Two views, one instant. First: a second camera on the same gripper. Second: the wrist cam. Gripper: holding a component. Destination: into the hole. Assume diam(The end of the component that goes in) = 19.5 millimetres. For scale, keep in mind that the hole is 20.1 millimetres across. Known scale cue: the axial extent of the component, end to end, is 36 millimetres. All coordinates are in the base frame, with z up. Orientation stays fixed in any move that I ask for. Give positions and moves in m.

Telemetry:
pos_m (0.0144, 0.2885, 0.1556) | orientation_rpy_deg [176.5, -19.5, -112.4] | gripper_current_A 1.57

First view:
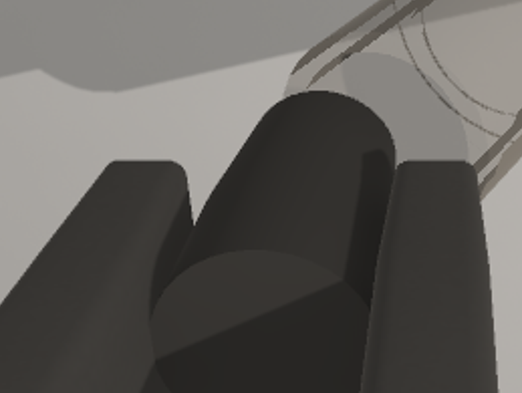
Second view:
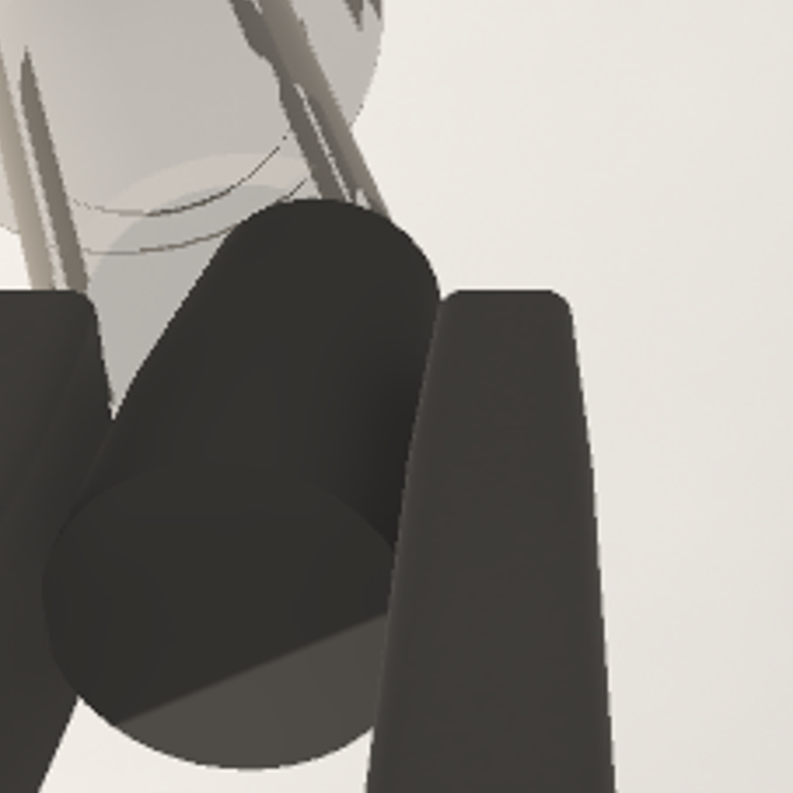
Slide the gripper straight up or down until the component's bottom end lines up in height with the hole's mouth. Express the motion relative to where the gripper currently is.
(0.0000, 0.0000, -0.0028)
